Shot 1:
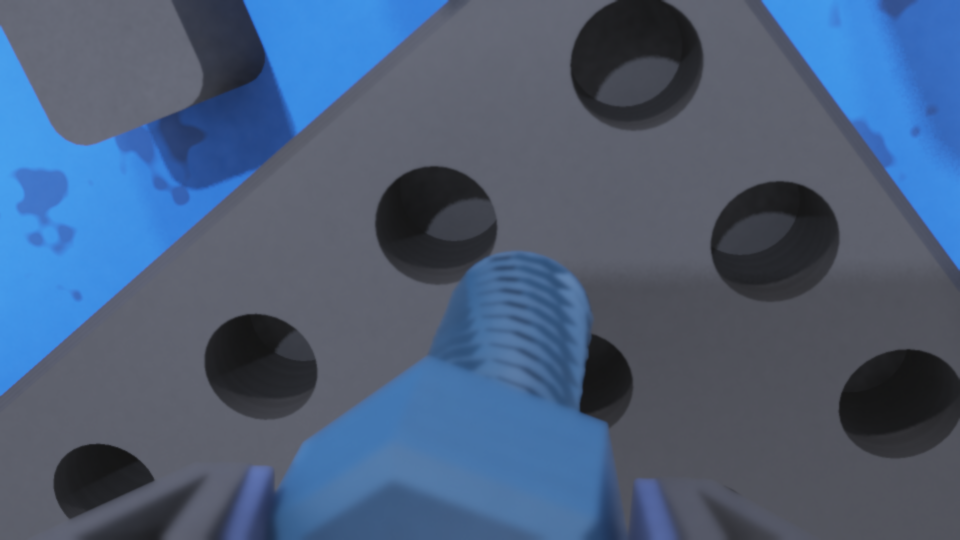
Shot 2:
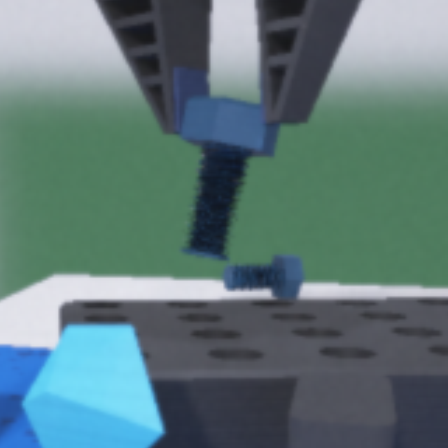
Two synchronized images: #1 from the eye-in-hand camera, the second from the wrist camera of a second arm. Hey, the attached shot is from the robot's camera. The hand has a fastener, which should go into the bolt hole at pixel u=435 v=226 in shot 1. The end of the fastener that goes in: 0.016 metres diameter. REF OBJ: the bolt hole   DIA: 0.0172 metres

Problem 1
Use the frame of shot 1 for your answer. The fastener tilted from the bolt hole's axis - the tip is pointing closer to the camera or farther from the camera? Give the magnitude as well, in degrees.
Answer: closer, 11 degrees
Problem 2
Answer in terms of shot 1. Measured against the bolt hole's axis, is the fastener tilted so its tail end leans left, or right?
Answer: left
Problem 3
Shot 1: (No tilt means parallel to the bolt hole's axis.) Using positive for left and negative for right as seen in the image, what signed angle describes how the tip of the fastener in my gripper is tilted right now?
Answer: -3°
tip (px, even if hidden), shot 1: (522, 311)
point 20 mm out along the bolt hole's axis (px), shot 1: (415, 271)
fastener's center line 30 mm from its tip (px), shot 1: (472, 489)
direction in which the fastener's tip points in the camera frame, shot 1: [0.18, -0.46, 0.87]
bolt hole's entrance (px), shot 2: (235, 354)
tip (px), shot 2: (204, 256)
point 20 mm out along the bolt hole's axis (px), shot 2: (238, 288)
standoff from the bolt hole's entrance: 28 mm
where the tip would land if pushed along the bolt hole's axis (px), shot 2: (201, 347)
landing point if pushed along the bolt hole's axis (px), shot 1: (529, 240)
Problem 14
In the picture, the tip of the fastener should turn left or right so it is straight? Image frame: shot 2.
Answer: right
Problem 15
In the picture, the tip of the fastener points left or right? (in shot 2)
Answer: left
